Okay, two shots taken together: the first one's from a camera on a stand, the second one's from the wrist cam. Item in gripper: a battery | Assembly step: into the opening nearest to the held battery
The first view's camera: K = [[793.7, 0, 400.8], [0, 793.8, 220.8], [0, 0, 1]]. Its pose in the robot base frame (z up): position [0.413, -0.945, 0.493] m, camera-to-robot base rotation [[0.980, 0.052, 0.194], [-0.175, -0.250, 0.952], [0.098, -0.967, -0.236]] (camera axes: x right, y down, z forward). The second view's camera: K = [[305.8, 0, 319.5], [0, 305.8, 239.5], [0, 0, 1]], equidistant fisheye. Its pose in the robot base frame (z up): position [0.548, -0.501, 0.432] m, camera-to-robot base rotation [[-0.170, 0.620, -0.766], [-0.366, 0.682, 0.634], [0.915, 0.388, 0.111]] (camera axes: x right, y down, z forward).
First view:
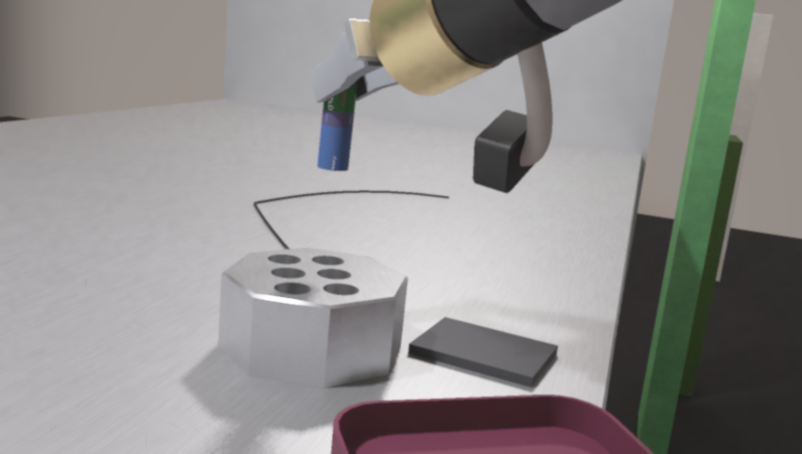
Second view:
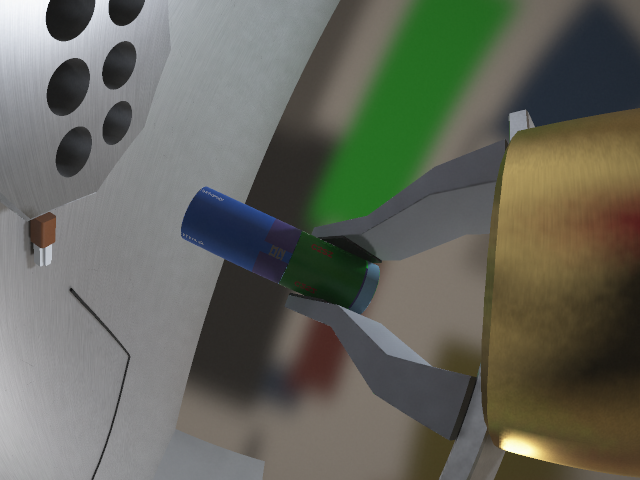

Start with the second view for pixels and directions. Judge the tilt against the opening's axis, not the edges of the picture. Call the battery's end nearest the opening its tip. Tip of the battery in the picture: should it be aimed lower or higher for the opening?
lower
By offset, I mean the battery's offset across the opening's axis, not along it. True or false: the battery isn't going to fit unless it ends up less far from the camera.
True
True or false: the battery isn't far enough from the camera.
False
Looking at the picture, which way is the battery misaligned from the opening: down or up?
Down
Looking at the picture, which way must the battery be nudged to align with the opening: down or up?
Up
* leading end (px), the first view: [332, 168]
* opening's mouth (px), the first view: [328, 260]
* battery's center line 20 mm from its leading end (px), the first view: [335, 138]
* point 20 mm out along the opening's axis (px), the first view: [330, 232]
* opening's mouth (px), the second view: [74, 152]
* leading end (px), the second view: [194, 212]
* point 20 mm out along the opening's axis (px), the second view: [105, 166]
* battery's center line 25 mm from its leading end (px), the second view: [255, 241]
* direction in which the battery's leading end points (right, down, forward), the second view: [-0.90, -0.42, -0.10]
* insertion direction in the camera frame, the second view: [-0.91, -0.39, -0.11]
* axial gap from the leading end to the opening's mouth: 62.7 mm
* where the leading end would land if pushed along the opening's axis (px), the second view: [77, 159]
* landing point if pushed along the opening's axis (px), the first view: [325, 258]
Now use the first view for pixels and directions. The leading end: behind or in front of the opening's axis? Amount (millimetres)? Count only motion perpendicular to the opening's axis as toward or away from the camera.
4.1 mm behind
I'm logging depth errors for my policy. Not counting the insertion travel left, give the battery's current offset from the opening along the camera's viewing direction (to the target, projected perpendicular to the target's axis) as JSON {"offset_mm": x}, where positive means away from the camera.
{"offset_mm": 4.1}
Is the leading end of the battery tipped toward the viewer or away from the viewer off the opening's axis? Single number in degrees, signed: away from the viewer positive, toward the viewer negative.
-1
